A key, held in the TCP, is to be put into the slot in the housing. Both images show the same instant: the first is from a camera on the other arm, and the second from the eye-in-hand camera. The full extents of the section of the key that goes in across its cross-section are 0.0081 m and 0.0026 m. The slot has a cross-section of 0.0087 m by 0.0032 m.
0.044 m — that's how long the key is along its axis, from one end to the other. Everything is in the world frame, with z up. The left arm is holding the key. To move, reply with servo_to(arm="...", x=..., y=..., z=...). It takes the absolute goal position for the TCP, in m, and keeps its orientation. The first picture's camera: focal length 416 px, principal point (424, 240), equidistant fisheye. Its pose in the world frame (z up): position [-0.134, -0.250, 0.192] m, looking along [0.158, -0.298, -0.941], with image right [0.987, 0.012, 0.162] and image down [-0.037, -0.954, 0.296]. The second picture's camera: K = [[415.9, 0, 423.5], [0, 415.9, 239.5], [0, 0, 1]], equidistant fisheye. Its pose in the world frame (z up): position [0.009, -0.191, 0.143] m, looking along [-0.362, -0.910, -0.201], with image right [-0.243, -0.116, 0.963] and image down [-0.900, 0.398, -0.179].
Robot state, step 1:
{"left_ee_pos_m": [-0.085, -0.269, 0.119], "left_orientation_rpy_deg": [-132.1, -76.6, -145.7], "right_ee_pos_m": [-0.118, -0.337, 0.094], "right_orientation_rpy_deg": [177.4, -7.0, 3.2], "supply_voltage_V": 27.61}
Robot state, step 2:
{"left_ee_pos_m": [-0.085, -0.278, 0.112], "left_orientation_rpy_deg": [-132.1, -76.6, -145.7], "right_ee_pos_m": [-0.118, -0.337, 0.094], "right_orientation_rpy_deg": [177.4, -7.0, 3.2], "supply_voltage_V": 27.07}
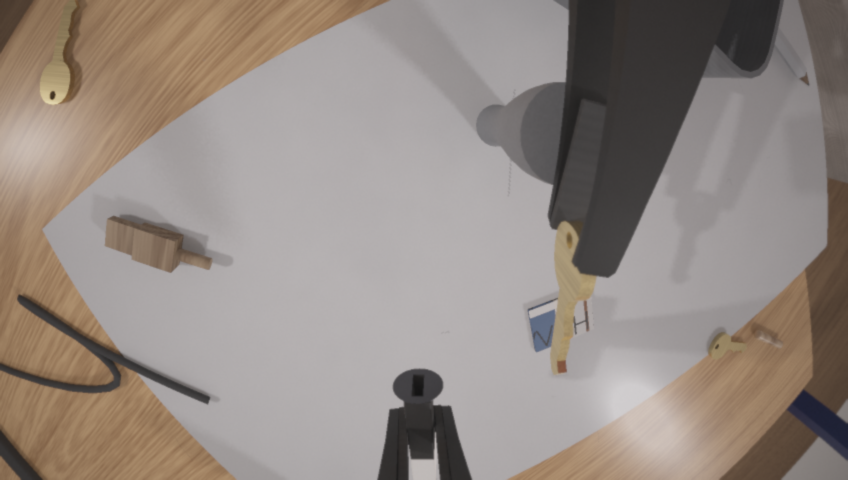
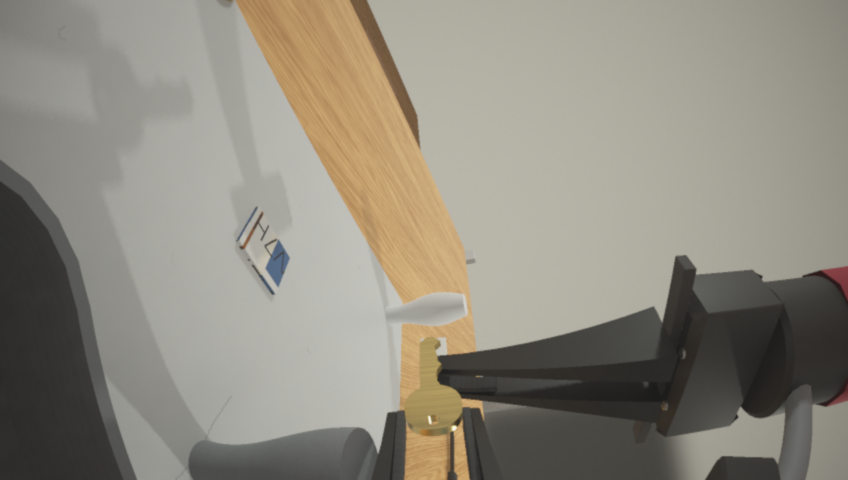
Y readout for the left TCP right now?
-0.278
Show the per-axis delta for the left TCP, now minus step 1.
[0.000, -0.009, -0.007]
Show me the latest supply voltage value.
27.07 V
